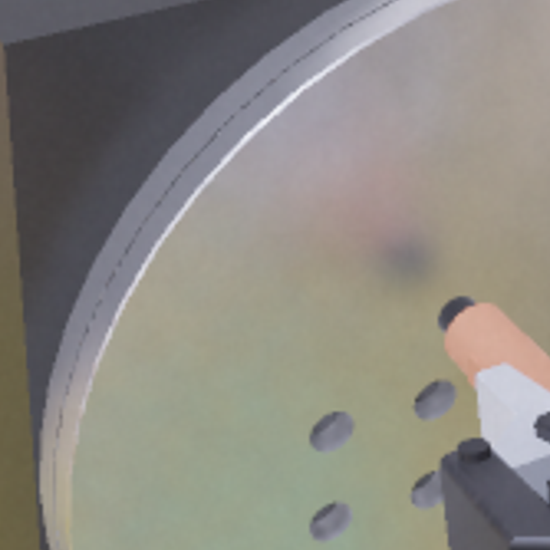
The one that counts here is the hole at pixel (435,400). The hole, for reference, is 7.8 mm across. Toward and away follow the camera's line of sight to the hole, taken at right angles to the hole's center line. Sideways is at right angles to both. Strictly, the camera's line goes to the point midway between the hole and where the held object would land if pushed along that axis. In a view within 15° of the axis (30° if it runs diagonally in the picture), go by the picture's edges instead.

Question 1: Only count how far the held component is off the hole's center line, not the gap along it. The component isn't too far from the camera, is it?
No, it isn't.

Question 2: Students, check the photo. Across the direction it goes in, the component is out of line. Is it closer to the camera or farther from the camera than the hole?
Closer

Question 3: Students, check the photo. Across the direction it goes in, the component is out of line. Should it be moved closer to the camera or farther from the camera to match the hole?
Farther

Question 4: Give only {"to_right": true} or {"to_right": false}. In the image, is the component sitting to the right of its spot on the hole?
{"to_right": true}

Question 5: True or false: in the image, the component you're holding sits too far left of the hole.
False

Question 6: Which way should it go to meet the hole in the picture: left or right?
Left
